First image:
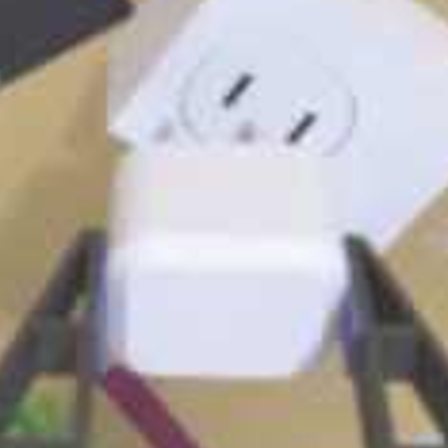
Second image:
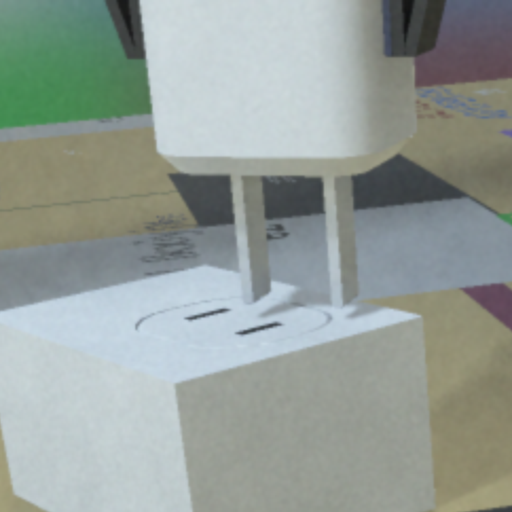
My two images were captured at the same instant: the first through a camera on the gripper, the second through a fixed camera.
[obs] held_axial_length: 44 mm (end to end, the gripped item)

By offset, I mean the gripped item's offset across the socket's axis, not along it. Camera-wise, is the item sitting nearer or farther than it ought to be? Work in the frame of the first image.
farther

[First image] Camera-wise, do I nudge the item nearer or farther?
nearer

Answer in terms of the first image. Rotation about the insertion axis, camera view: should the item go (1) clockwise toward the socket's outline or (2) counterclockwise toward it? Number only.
1

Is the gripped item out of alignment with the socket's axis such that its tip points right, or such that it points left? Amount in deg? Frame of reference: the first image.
1° right

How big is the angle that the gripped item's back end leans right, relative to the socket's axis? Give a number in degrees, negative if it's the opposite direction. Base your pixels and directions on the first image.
-1

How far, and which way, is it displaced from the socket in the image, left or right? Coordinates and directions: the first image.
9.2 mm left

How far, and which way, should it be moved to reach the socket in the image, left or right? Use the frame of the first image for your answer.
9.2 mm right
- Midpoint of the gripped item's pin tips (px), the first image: [214, 135]
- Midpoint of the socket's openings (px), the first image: [269, 110]
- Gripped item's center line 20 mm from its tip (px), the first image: [219, 210]
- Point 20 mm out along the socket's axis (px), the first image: [283, 183]
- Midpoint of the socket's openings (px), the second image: [232, 321]
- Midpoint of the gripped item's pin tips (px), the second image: [301, 300]
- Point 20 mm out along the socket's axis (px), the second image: [214, 167]
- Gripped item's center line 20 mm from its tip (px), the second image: [288, 146]
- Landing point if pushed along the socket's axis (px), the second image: [302, 315]
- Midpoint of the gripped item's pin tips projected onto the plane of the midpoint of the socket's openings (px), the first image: [213, 129]
